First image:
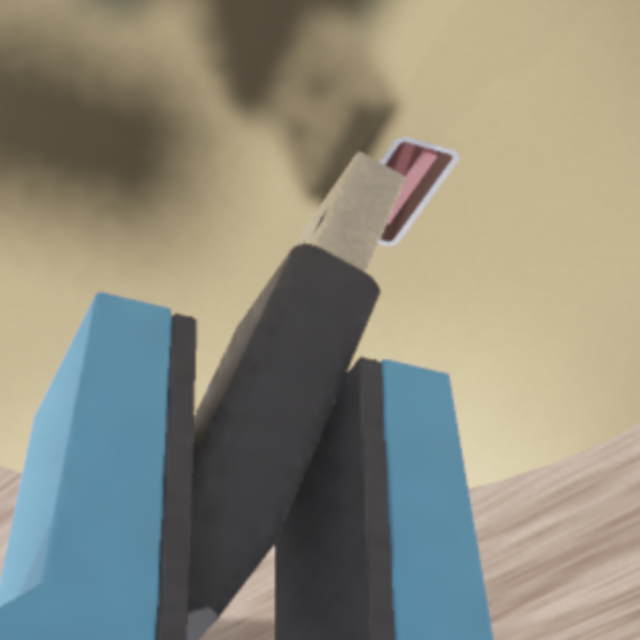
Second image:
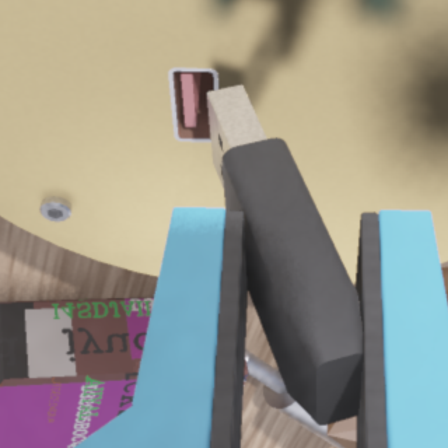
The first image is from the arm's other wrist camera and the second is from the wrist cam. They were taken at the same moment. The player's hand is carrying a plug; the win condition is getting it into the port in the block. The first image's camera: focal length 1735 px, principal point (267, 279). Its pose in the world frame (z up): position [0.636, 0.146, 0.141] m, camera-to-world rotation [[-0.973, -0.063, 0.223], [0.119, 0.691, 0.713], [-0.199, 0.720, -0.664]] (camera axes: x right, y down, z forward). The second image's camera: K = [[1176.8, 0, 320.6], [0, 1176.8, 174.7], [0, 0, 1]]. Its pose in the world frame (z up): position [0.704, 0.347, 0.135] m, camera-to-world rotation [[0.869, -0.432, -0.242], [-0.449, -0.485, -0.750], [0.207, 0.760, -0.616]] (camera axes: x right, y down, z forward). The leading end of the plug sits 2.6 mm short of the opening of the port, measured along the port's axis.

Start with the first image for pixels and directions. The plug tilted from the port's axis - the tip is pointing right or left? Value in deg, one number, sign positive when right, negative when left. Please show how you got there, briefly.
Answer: Tip at (355, 201)
30 mm back along its center line: (226, 487)
If it were straight, that would be at (366, 513)
The difference has a component of 138.5 px left
At about 13.64 px/mm, that's 138.5 / 13.64 = 10.2 mm
Its back end leans asin(10.2 / 30) = 20° that way, so its tip points right
So: 20
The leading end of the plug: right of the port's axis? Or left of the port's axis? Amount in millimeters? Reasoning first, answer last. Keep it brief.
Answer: Tip at (355, 201), port at (396, 193)
Gap along the axis ≈ 2.6 mm
Pushed straight in, it lands at (354, 178)
Its miss has a component of 40.9 px left
Scale that way ≈ 11.79 px/mm
Offset = 40.9 / 11.79 = 3.5 mm
So: left, 3.5 mm
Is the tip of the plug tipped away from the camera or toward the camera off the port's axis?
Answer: away
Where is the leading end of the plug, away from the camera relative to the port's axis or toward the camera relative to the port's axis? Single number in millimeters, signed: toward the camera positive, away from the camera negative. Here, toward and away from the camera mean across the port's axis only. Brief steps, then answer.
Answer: The first image: tip at (355, 201), port at (396, 193)
The second image: tip at (227, 124), port at (195, 106)
Let g be the gap along the axis, d the offset away from the first image's camera, and s the offset to the right in the first image
s ≈ -3.5 mm
In the first image it looks 0.5 mm out along the axis: 0.76 g + 0.65 d + 0.01 s = 0.5
In the second image it looks 1.8 mm out along the axis: 0.74 g - 0.57 d + 0.36 s = 1.8
Solving: g = 2.5 mm, d = -2.1 mm
So: 2.1
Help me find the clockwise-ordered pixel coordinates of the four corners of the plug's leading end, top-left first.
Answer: (359, 148), (408, 175), (351, 250), (306, 225)
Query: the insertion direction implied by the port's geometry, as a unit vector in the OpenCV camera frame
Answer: [0.01, -0.79, 0.62]
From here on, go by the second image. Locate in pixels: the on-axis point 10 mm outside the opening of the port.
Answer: (189, 167)
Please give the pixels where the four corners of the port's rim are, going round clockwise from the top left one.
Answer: (172, 70), (213, 71), (217, 139), (178, 138)
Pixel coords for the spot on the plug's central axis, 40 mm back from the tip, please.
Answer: (334, 376)
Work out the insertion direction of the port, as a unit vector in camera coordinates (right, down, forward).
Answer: [0.00, -0.77, 0.63]
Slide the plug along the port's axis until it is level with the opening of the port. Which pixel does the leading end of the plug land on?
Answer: (228, 109)
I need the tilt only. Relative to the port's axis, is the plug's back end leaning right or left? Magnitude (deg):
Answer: right, 18°
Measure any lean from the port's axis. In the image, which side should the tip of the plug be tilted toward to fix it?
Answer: Right
